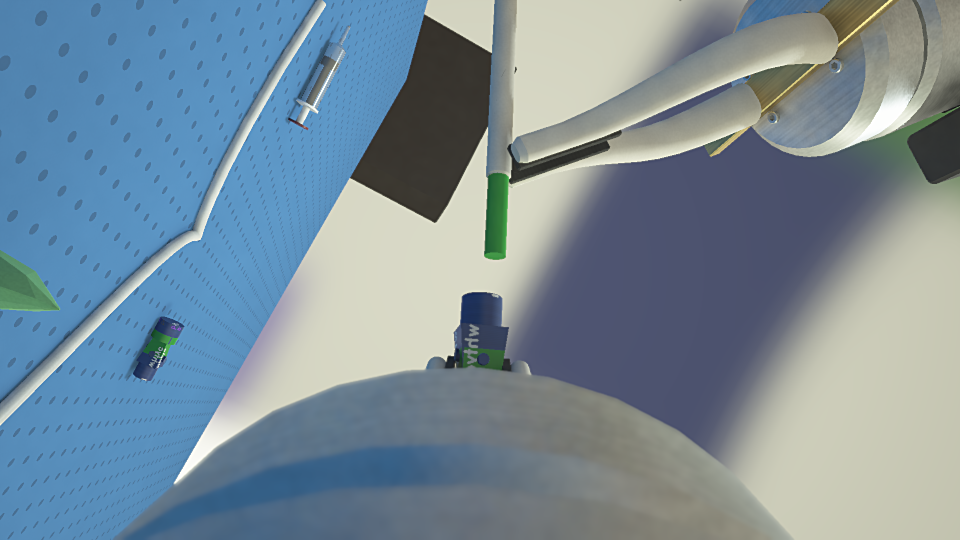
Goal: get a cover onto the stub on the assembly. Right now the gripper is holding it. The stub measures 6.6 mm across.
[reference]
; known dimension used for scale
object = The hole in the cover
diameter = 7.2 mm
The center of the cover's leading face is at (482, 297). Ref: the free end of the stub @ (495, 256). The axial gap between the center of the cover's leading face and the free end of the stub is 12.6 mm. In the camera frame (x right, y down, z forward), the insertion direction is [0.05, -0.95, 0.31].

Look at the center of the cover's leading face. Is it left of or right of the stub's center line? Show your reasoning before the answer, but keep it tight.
Leading end at (482, 297), stub at (495, 256)
Gap along the axis ≈ 12.6 mm
Pushed straight on, it lands at (484, 257)
Its miss has a component of 10.9 px left
Scale that way ≈ 3.3 px/mm
Offset = 10.9 / 3.3 = 3.3 mm
=> Left
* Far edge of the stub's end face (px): (494, 259)
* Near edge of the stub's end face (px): (495, 252)
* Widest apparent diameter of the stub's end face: 22 px
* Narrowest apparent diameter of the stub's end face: 7 px
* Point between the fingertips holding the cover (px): (478, 371)
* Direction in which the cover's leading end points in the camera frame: [0.05, -0.95, 0.31]
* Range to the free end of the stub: 18.7 cm
